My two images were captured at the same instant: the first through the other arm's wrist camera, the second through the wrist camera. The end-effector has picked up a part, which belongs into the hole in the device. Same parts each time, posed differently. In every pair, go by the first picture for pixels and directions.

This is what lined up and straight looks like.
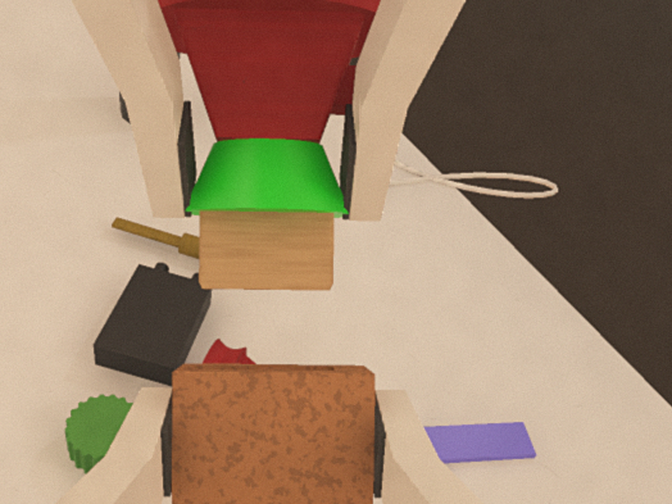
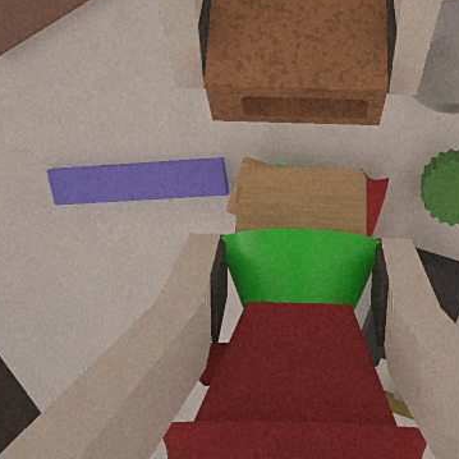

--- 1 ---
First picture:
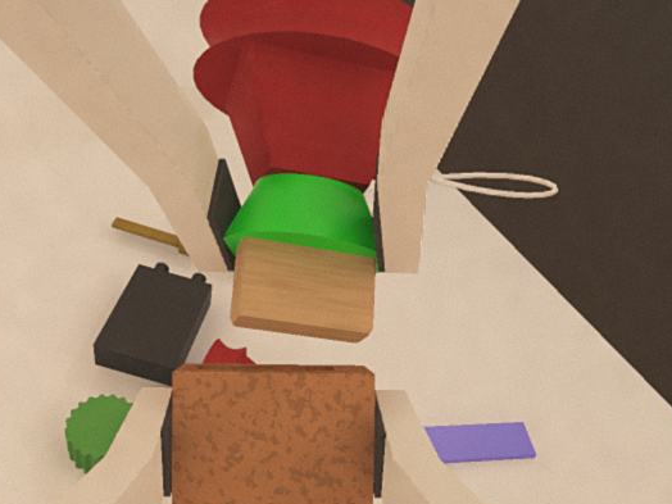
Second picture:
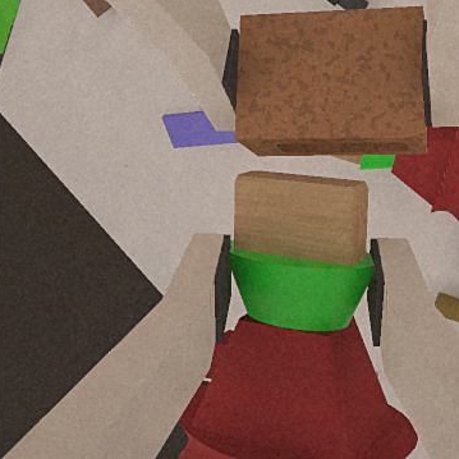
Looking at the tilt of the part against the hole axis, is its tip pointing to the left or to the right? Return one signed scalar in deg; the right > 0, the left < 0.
-4

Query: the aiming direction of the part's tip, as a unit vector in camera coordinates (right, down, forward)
[-0.07, 0.96, -0.29]

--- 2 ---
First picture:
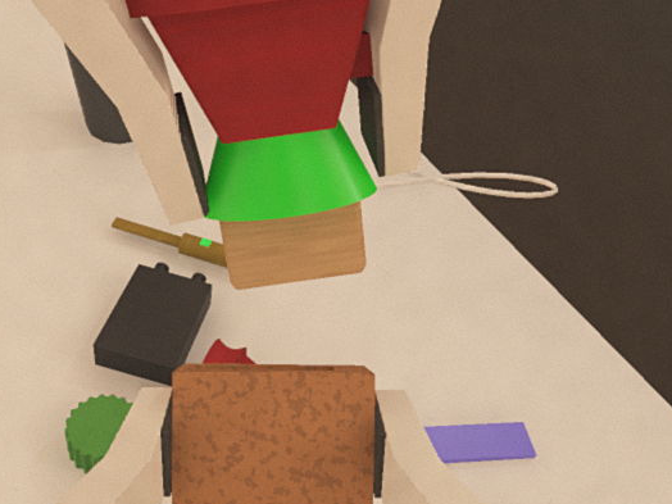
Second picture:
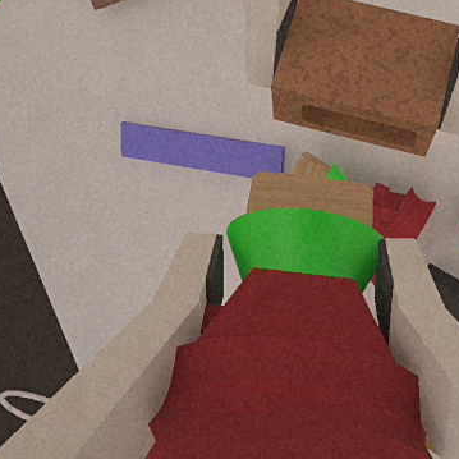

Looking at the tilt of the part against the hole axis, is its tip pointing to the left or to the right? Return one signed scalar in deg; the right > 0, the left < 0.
8

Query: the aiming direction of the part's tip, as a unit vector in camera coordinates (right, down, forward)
[0.13, 0.89, 0.45]

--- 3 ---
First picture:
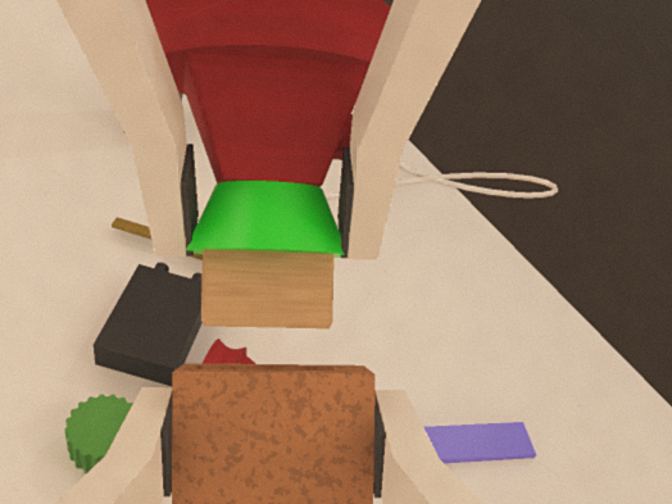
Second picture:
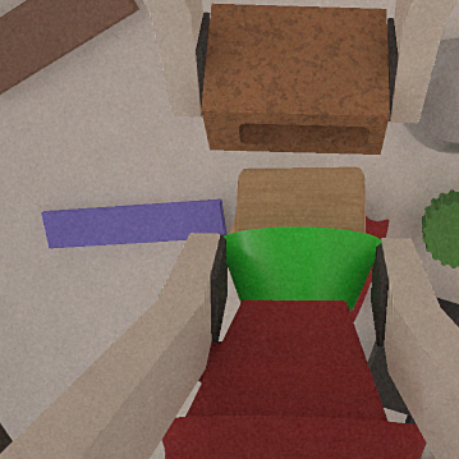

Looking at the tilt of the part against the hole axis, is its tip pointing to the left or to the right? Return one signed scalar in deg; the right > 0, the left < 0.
-1

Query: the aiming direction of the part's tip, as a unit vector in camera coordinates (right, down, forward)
[-0.02, 1.00, 0.00]

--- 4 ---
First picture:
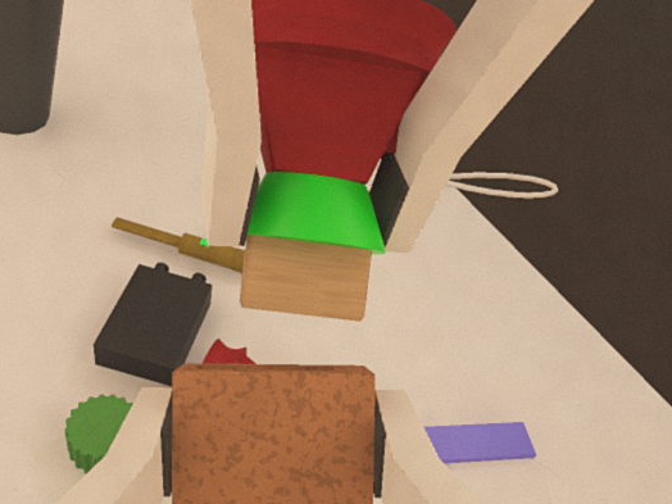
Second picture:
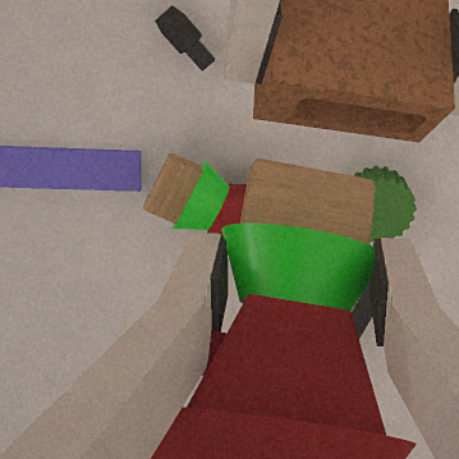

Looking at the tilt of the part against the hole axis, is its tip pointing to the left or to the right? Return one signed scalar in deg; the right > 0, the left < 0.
-6

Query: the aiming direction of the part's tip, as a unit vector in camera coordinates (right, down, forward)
[-0.12, 0.99, 0.01]
